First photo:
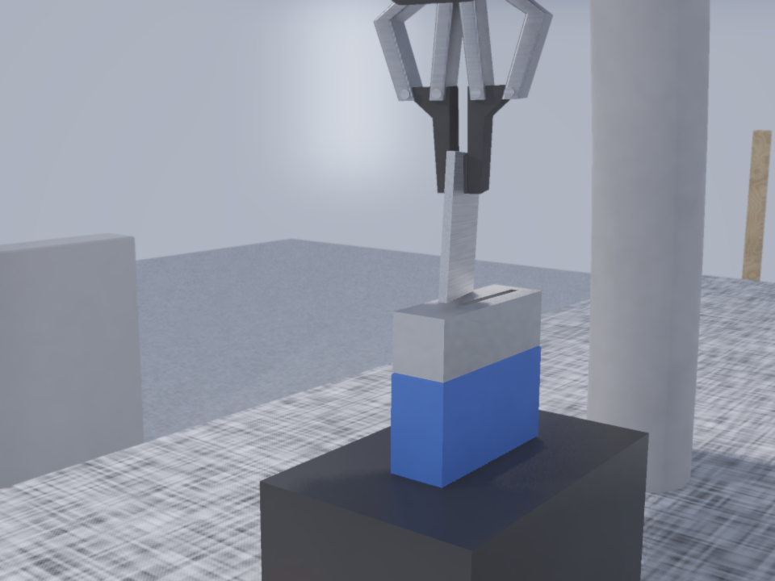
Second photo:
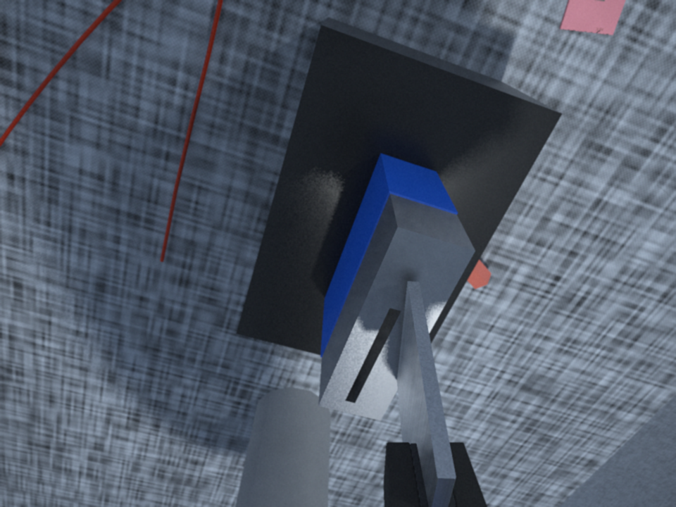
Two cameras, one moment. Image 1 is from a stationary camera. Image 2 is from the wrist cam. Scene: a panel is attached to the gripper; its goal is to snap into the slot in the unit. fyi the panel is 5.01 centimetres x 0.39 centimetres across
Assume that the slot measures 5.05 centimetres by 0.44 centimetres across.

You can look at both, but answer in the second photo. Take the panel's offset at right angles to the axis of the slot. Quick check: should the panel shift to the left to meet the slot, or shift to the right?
It should shift to the left.
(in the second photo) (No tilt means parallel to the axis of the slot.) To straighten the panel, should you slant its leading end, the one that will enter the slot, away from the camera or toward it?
away
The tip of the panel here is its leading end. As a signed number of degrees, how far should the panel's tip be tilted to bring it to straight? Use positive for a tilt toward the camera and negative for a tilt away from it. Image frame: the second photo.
-3°
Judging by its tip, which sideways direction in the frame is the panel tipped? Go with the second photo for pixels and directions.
Right
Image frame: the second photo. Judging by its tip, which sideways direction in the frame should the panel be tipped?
Left
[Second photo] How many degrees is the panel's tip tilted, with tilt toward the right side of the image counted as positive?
2°
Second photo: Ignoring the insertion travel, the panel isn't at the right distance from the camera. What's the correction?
Move it farther from the camera.
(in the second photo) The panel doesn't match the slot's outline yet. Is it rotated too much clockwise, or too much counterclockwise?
It's rotated too much counterclockwise.
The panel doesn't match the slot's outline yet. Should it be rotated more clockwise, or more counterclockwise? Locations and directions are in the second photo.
It should be rotated more clockwise.
